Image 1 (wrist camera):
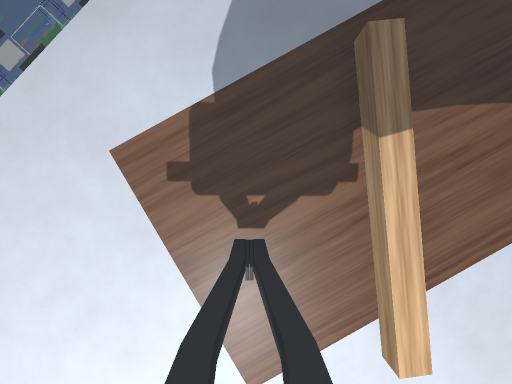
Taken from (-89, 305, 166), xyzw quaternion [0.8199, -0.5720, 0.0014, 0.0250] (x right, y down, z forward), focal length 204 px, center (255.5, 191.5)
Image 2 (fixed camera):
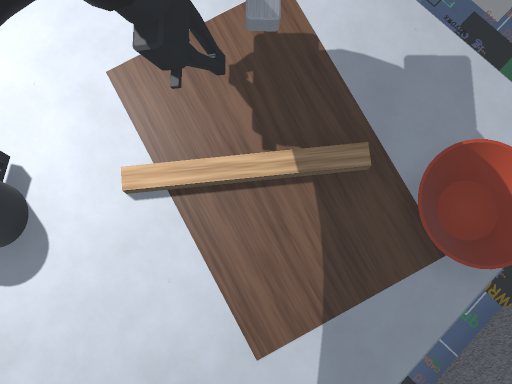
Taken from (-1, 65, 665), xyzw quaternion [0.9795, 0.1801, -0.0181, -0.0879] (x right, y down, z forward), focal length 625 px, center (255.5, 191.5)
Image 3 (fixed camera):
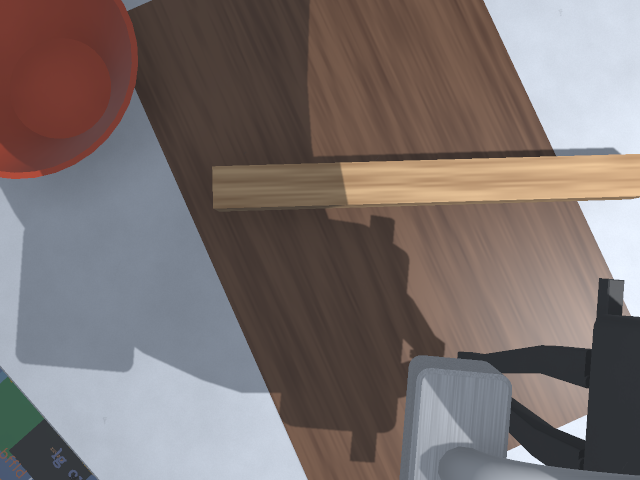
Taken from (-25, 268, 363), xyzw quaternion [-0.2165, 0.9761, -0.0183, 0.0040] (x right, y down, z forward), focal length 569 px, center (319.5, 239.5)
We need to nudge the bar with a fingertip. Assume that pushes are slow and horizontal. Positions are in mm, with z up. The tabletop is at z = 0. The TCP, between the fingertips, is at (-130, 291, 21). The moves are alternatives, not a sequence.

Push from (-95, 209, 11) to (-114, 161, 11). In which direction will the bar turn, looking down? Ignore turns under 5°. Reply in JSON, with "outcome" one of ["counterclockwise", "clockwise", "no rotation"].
{"outcome": "counterclockwise"}

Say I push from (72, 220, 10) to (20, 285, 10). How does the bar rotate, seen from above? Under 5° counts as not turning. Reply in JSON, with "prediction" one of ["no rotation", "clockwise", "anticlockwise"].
{"prediction": "anticlockwise"}

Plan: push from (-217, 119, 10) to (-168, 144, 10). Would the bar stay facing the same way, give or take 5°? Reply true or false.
true

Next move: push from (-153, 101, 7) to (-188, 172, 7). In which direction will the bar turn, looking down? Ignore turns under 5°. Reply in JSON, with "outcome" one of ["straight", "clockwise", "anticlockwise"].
{"outcome": "clockwise"}

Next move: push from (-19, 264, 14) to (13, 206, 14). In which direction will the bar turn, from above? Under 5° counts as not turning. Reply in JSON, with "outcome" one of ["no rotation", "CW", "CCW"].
{"outcome": "CW"}
